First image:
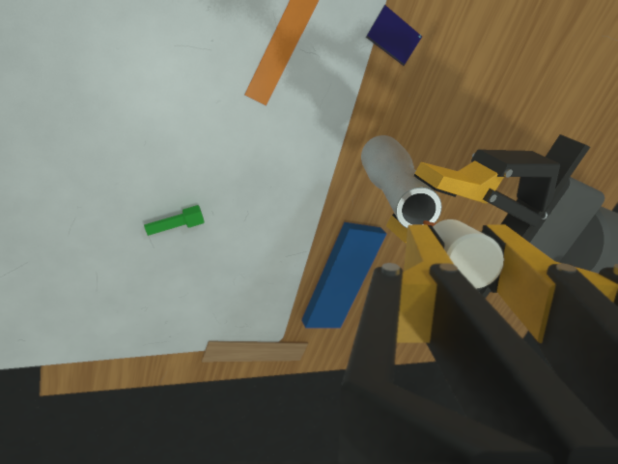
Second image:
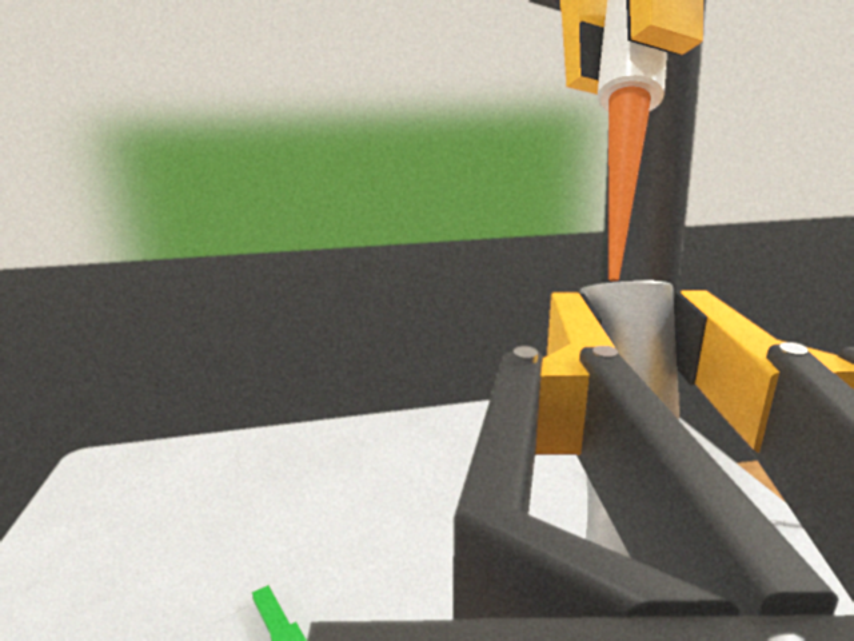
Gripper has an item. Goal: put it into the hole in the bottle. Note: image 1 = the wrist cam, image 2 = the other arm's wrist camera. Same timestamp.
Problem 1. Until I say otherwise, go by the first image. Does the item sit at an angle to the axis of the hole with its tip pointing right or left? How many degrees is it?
Right, 5°
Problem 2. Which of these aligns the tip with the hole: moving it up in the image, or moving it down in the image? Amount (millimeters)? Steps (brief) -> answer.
Tip at (425, 222), hole at (418, 209)
Gap along the axis ≈ 1.1 mm
Pushed straight in, it lands at (424, 221)
Its miss has a component of 12.5 px down in the image
Scale that way ≈ 1.87 px/mm
Offset = 12.5 / 1.87 = 6.7 mm
=> Up, 6.7 mm
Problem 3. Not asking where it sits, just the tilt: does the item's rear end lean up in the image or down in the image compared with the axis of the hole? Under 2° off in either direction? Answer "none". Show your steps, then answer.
Tip at (425, 222)
50 mm back along its center line: (447, 240)
If it were straight, that would be at (456, 269)
The difference has a component of 27.4 px up in the image
At about 2.32 px/mm, that's 27.4 / 2.32 = 11.8 mm
Its rear end leans asin(11.8 / 50) = 14° that way, so its tip points down in the image
=> Up
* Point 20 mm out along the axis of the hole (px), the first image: (429, 224)
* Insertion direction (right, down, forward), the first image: [0.00, -0.39, 0.92]
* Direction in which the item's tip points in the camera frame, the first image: [0.09, -0.16, 0.98]
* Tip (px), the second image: (613, 280)
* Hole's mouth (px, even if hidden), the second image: (625, 287)
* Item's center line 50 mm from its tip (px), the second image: (628, 108)
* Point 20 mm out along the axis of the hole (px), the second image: (621, 212)
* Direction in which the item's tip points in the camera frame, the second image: [-0.17, 0.95, -0.27]
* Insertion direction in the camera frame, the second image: [0.01, 1.00, -0.09]
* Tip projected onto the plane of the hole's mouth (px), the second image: (614, 284)
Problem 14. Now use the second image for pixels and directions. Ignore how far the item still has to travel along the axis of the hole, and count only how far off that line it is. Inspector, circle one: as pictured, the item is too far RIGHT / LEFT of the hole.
Left
